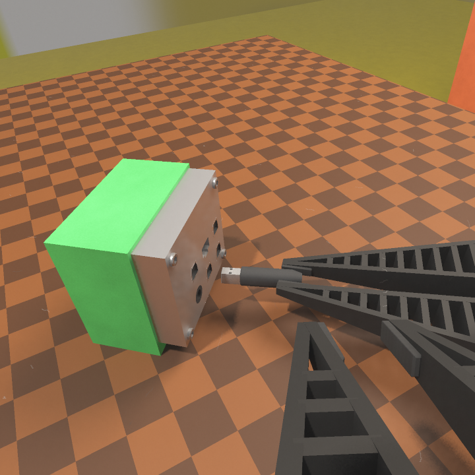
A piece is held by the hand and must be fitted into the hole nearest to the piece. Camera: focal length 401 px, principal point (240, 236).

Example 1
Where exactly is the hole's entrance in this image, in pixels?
(209, 270)
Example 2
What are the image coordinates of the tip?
(221, 274)
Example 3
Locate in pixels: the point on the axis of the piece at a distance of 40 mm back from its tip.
(286, 278)
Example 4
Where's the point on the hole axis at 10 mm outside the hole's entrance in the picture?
(224, 272)
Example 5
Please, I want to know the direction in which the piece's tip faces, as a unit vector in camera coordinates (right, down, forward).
[-0.99, -0.05, 0.13]
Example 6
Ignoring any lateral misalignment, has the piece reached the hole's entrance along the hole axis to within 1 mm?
No
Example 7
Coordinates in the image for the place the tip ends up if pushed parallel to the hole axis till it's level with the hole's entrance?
(209, 272)
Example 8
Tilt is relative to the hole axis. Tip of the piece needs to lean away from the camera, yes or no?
Yes
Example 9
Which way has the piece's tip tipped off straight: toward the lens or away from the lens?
Toward the lens, by 5.4°.
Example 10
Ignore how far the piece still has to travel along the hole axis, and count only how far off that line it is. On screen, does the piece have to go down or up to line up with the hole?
Up
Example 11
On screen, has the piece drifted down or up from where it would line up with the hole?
Down
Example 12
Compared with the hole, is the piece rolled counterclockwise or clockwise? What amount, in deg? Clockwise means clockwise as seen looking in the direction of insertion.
Can't tell exactly from this view: somewhere between 30.0° clockwise and 7.0° counterclockwise. I'd look again from closer, or from another side.
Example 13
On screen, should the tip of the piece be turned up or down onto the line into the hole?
up
